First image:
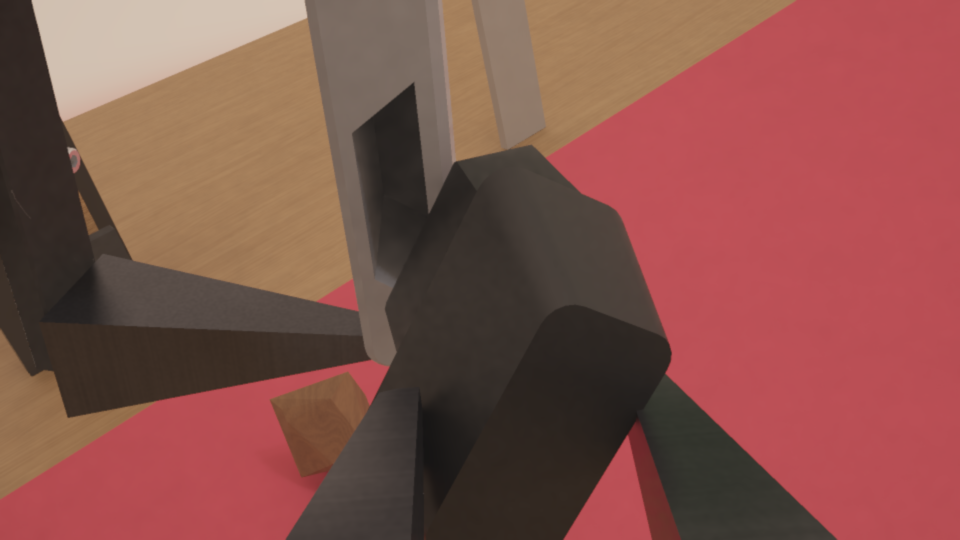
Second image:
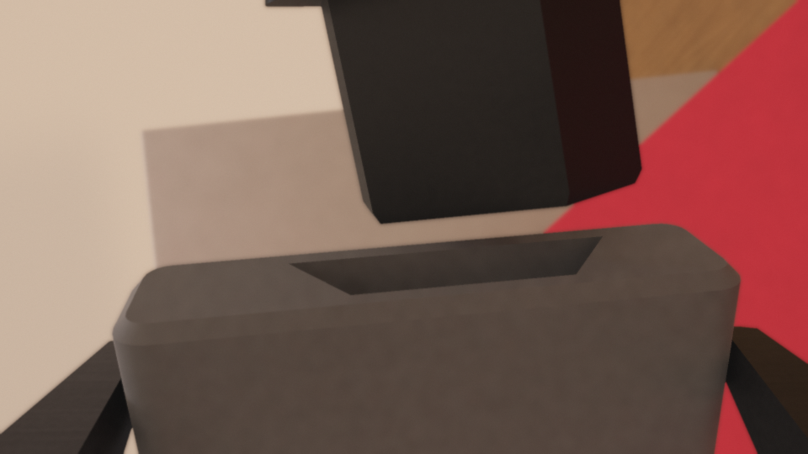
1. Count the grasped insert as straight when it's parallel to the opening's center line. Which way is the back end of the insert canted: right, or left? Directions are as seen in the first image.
It's canted right.
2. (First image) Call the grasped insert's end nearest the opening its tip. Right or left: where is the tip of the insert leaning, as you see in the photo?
left
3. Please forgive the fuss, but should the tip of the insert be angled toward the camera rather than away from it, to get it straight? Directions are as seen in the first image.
Yes
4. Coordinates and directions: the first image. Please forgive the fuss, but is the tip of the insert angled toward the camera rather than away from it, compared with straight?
No
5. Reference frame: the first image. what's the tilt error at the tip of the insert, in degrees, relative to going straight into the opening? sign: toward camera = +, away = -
-9°
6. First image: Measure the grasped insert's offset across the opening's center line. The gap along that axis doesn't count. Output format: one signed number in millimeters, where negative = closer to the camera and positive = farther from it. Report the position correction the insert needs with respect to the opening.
-3
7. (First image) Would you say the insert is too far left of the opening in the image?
No
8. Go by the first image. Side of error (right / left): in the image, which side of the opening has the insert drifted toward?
Right
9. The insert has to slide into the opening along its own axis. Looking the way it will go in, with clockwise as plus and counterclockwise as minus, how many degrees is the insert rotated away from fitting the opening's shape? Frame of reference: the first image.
+32°
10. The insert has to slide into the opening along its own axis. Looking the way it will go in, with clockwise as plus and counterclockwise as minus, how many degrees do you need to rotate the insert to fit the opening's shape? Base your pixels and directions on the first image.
-32°
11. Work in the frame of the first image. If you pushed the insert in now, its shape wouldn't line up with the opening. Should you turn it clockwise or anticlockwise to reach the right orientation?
Turn it anticlockwise.
